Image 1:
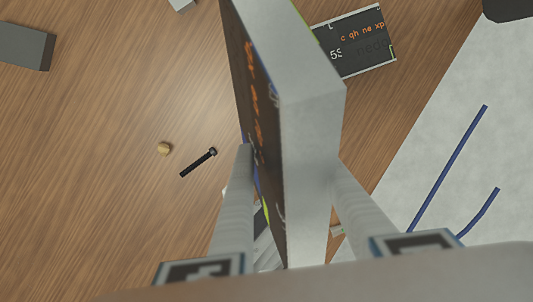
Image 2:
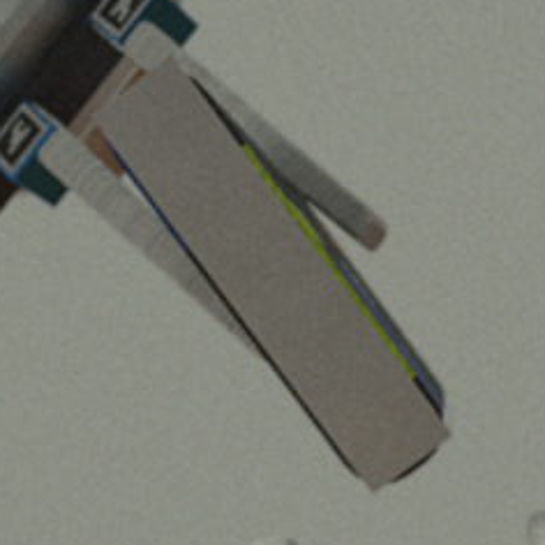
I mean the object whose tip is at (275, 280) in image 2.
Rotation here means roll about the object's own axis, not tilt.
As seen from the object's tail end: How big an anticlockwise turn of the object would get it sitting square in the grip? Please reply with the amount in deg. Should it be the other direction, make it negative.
-14
